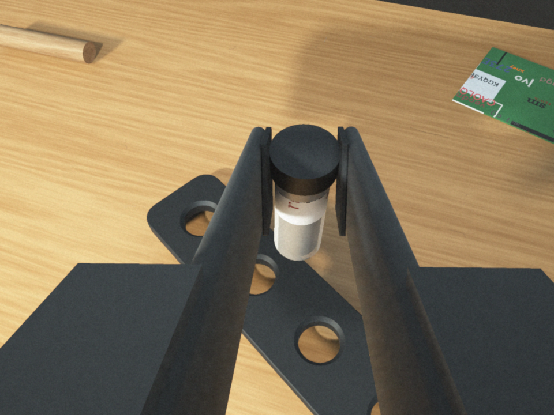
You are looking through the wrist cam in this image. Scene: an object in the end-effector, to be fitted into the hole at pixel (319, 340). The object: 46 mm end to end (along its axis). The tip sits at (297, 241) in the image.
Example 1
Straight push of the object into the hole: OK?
No. Swing the object's tail end 3 degrees left, pivoting on its tip. Shift the object 8.5 mm right and 17.6 mm toward the camera. Then push it straight in.
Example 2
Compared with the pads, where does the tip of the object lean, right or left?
Left
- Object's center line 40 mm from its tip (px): (303, 164)
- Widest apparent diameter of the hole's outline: 43 px
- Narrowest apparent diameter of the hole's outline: 41 px
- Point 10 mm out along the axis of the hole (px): (320, 330)
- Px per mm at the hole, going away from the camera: 2.6
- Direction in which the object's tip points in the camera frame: [-0.01, 0.56, 0.83]
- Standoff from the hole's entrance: 41.7 mm
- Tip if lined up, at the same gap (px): (323, 292)
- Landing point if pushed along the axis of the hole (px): (298, 295)
